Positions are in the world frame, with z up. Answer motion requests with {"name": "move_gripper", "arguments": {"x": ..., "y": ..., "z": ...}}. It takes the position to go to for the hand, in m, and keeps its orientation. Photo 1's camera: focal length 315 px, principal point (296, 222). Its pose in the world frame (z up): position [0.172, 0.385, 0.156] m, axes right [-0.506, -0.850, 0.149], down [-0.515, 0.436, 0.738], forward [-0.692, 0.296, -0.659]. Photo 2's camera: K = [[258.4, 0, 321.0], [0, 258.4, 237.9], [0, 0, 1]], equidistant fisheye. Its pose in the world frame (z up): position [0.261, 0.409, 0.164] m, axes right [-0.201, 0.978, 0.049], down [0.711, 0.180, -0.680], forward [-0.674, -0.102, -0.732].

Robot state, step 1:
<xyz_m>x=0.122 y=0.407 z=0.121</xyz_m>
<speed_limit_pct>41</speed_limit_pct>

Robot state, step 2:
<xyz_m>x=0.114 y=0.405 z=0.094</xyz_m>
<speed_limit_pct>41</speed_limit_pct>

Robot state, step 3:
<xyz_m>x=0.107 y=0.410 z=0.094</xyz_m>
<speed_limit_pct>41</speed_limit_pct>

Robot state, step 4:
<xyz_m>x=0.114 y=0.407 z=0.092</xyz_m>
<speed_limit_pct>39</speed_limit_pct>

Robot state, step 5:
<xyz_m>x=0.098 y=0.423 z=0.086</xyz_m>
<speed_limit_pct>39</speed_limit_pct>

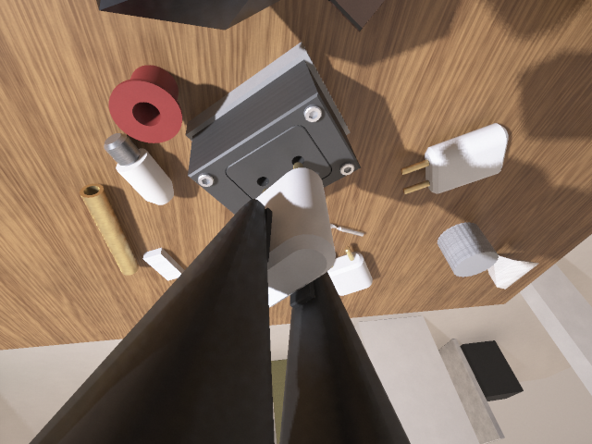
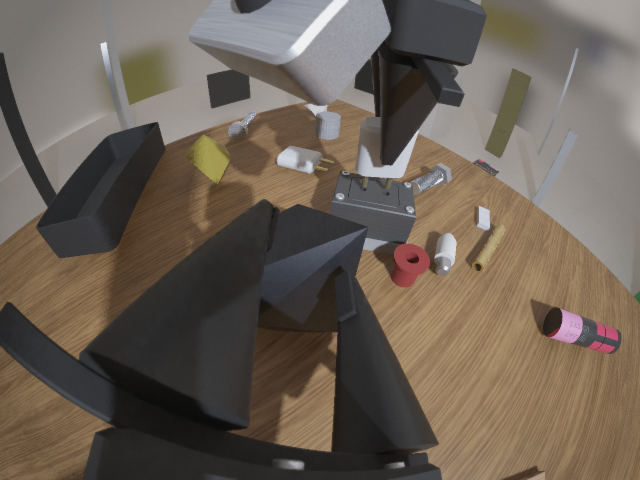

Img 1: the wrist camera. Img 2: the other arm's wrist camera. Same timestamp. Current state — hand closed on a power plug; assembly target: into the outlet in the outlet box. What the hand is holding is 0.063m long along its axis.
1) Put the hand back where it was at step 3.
{"name": "move_gripper", "arguments": {"x": 0.107, "y": 0.410, "z": 0.094}}
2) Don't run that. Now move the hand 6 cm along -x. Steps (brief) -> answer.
Now at x=0.098 y=0.423 z=0.086
Move by x=-0.060 y=0.000 z=0.000
x: 0.098 - 0.060 = 0.038
y: 0.423 + 0.000 = 0.423
z: 0.086 + 0.000 = 0.086
Answer: {"name": "move_gripper", "arguments": {"x": 0.038, "y": 0.423, "z": 0.086}}
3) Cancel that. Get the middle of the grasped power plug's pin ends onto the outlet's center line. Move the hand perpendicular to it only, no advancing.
{"name": "move_gripper", "arguments": {"x": 0.099, "y": 0.423, "z": 0.086}}
